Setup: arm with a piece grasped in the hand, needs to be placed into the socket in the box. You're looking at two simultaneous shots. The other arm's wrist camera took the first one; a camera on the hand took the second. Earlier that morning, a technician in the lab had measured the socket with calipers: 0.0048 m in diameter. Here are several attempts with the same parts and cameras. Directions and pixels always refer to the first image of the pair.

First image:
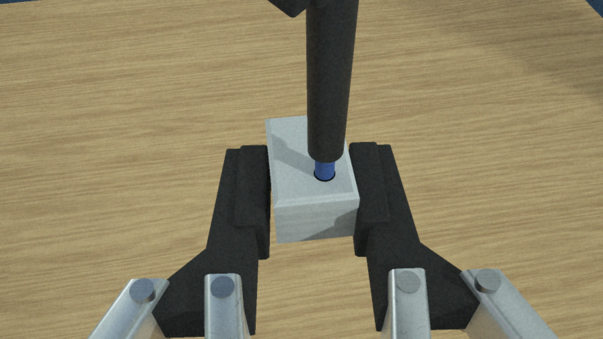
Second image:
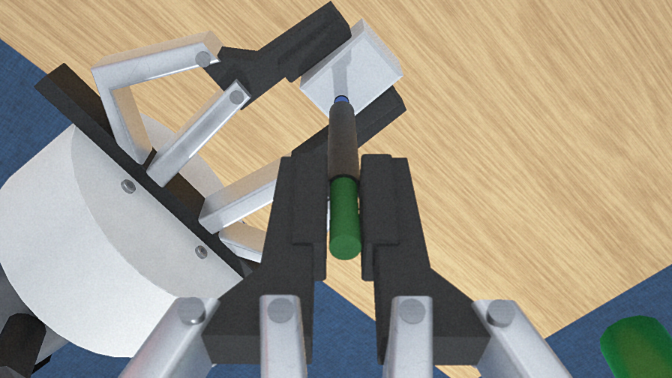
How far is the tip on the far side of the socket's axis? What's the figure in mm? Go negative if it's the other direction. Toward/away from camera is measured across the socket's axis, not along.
0
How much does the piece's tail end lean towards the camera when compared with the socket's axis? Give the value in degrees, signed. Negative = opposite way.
0
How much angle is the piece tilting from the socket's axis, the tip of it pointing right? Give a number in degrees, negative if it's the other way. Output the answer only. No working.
0
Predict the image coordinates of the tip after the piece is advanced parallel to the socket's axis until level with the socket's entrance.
(324, 173)

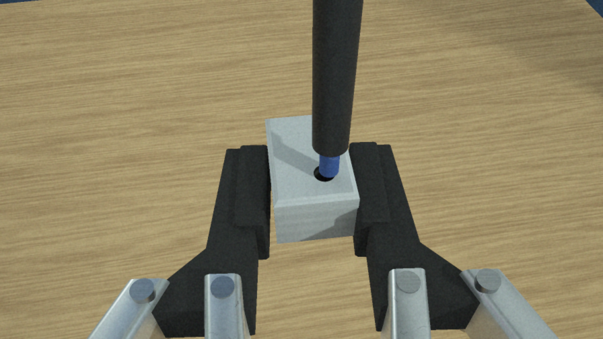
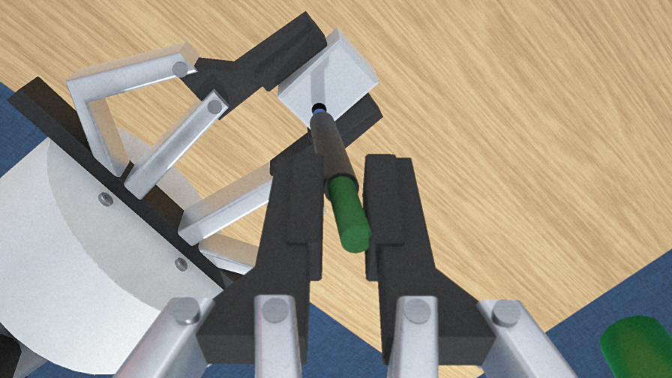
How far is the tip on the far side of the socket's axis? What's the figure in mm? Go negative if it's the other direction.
-1
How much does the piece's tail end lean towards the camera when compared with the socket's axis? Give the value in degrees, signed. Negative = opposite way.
-5
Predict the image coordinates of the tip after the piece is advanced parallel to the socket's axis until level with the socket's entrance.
(328, 175)

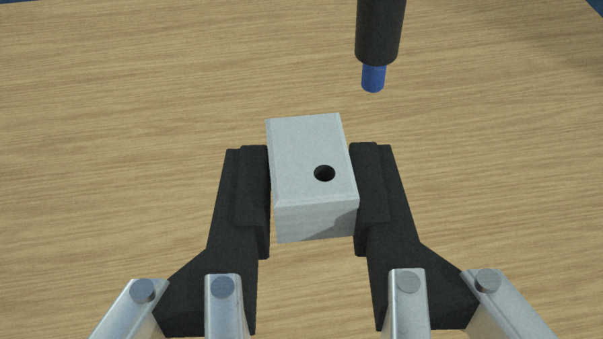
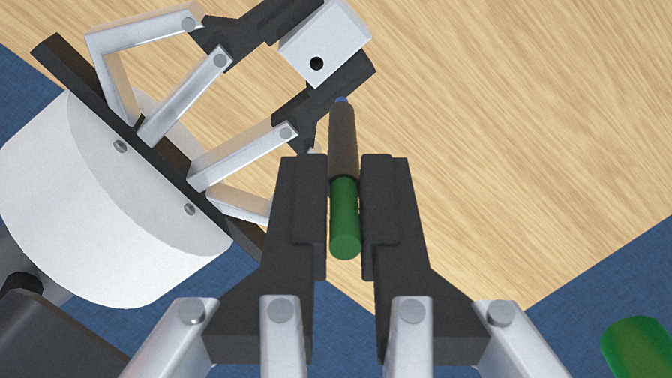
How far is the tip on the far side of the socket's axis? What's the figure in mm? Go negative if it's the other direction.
4
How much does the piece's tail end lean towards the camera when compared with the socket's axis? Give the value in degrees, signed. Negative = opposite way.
2
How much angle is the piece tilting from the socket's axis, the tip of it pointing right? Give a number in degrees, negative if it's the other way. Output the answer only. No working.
1
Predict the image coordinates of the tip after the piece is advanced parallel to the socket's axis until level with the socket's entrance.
(361, 162)

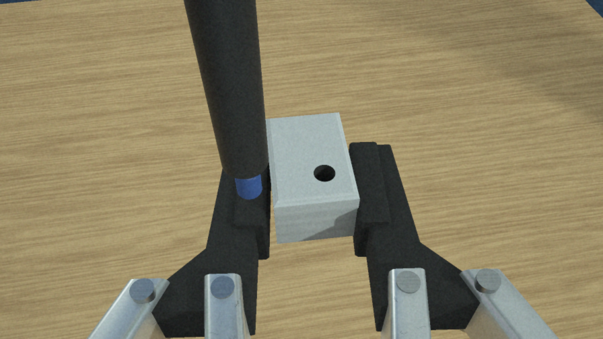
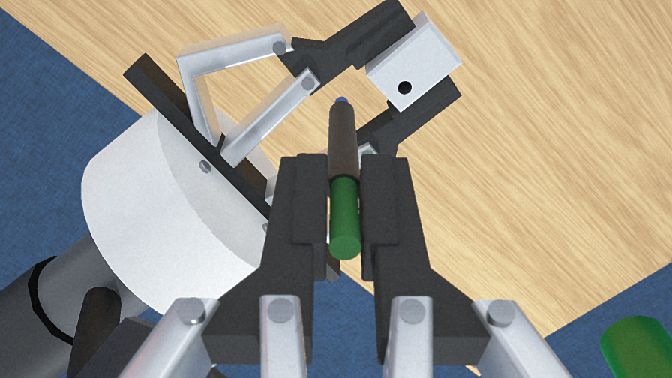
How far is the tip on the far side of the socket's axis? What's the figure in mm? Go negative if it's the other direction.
-16
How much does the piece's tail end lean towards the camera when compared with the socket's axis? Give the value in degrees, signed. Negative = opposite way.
0
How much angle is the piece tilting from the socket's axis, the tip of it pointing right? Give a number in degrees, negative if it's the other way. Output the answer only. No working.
0
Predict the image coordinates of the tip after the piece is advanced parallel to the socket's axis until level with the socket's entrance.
(257, 239)
